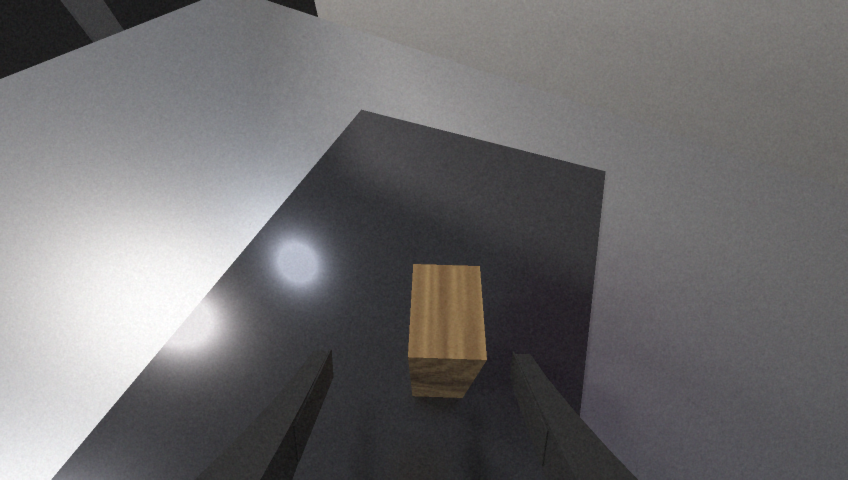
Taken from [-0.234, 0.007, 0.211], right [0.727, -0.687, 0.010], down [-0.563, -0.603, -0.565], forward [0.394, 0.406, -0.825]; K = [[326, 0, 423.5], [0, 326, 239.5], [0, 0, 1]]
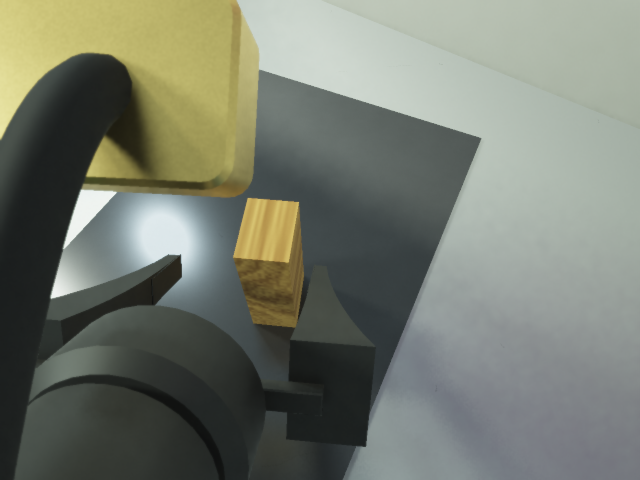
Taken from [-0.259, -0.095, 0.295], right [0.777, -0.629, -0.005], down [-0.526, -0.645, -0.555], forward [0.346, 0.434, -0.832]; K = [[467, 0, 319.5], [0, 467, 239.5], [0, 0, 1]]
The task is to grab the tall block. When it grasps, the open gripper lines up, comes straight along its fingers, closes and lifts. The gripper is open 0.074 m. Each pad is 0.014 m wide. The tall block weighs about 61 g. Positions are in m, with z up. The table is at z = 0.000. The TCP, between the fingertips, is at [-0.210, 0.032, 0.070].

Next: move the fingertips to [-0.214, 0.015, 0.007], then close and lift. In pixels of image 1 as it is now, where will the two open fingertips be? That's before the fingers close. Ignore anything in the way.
[370, 420] and [505, 422]

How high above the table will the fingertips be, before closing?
0.007 m

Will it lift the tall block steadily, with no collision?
No
